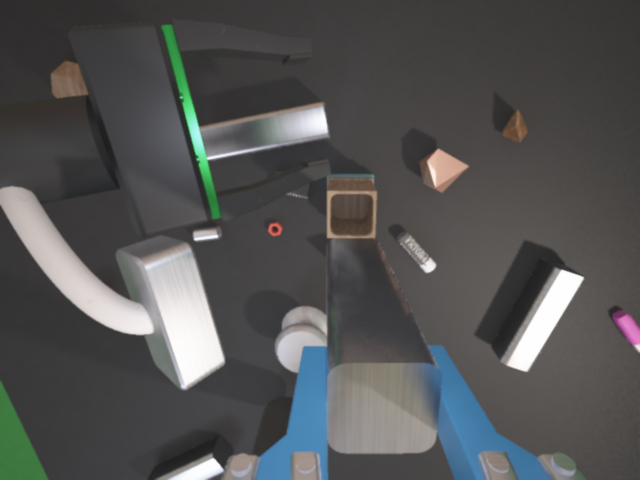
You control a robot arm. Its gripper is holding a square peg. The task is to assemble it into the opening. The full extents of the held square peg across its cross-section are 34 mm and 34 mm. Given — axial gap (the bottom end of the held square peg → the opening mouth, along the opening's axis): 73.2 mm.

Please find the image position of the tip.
(353, 263)
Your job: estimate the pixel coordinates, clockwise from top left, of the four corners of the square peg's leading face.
(326, 238), (380, 237), (378, 287), (326, 288)
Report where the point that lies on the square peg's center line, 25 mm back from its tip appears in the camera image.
(356, 280)
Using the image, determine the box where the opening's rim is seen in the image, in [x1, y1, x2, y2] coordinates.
[329, 193, 373, 235]
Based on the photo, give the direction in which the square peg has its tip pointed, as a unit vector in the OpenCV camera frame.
[0.00, -0.29, 0.96]
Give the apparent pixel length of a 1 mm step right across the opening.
1.2
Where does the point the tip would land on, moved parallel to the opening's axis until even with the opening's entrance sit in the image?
(351, 230)
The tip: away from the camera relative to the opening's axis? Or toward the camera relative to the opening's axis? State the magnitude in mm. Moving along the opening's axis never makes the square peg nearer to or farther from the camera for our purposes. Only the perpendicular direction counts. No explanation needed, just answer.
Away, 13 mm
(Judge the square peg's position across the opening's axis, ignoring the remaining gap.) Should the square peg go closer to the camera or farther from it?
Closer
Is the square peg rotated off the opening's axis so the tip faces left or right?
Left
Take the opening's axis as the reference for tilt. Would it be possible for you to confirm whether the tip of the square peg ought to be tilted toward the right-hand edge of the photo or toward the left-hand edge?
It ought to be tilted toward the right-hand edge.
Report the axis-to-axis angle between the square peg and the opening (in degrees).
3°
